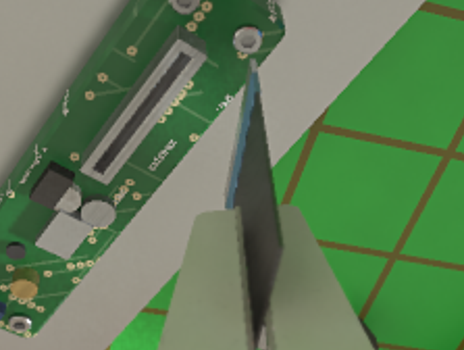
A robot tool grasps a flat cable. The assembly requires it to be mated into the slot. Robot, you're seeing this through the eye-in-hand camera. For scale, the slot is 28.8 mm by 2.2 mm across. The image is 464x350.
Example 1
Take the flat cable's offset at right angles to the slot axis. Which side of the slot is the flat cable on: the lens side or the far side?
the lens side

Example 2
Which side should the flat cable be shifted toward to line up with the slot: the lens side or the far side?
the far side

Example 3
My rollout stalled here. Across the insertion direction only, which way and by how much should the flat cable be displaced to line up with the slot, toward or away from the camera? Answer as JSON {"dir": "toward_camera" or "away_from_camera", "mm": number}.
{"dir": "away_from_camera", "mm": 0.9}

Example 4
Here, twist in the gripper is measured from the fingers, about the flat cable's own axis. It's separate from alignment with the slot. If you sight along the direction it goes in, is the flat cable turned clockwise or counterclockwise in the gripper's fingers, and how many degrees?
Clockwise, 13 degrees

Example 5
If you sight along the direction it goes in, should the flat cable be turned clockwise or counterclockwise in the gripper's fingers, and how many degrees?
Counterclockwise, 13 degrees

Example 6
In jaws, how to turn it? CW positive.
-13°

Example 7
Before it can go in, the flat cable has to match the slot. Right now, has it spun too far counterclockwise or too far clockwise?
counterclockwise

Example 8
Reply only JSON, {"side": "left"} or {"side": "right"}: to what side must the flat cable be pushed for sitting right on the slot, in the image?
{"side": "left"}

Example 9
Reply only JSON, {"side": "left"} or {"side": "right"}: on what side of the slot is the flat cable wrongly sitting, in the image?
{"side": "right"}

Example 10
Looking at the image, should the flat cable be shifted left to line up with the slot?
Yes
